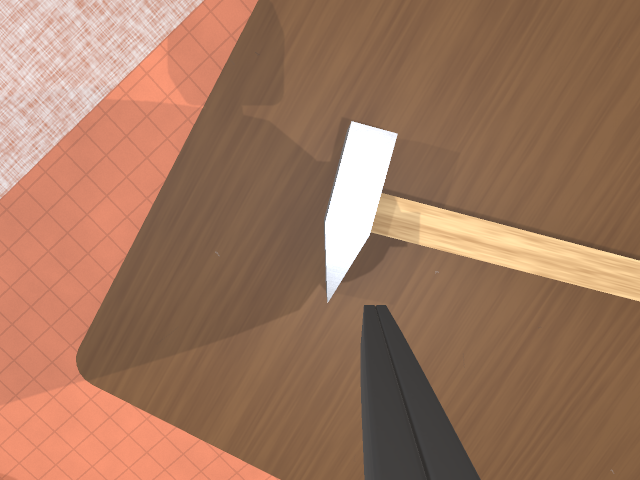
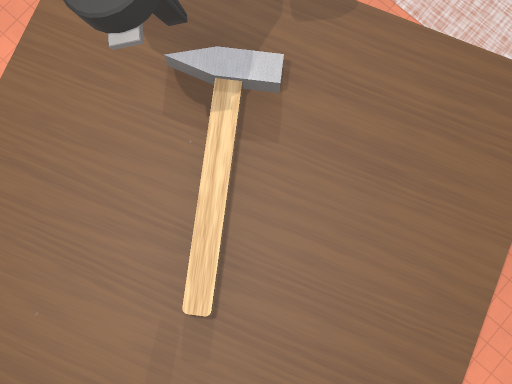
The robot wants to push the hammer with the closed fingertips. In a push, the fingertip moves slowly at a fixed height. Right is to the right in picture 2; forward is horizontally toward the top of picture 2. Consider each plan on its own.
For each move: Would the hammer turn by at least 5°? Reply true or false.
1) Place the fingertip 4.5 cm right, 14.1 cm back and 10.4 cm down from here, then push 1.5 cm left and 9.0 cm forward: true
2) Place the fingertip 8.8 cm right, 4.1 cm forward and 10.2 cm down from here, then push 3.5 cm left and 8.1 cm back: true
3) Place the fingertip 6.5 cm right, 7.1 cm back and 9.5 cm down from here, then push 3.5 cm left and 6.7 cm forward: true
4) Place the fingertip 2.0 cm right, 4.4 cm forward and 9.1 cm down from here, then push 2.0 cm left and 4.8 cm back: true
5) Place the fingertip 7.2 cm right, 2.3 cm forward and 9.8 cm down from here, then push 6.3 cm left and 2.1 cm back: true
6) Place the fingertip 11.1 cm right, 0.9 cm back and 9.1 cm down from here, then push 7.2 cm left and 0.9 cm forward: true
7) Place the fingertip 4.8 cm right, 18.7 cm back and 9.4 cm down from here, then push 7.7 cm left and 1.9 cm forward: true
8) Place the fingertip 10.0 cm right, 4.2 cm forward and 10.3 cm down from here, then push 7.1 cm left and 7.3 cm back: true
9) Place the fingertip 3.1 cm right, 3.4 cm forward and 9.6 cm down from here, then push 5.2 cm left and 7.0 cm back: true
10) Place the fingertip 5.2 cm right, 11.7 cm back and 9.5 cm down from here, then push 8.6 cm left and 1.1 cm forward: true
